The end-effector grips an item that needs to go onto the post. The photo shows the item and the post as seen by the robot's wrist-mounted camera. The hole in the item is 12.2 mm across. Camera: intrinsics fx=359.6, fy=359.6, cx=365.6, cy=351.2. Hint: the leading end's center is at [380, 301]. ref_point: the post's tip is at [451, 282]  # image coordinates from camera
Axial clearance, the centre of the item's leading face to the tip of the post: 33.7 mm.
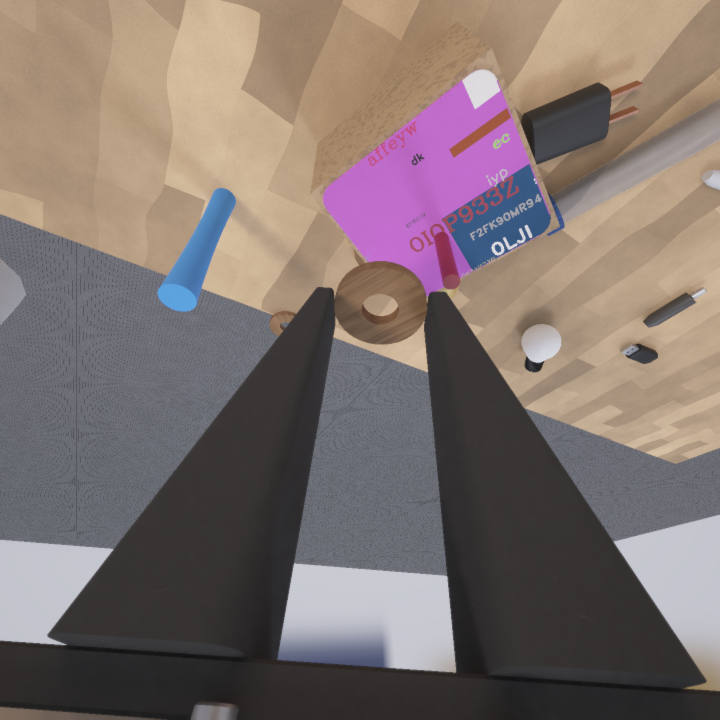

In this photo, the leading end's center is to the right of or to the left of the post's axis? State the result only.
left
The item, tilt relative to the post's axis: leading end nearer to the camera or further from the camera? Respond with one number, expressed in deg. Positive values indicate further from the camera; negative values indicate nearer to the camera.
0
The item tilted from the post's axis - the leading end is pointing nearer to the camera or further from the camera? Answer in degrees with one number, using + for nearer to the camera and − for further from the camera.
0
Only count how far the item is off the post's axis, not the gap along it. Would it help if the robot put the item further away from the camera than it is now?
Yes
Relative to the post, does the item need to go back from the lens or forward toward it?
Back from the lens, 18 mm.
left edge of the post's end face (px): [442, 283]
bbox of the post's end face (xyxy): [442, 274, 460, 289]
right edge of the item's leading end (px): [426, 295]
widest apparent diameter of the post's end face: 18 px
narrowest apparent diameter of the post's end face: 15 px
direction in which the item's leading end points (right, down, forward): [0.07, -0.67, 0.74]
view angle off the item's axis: 34 degrees
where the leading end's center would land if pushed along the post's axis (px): [382, 254]
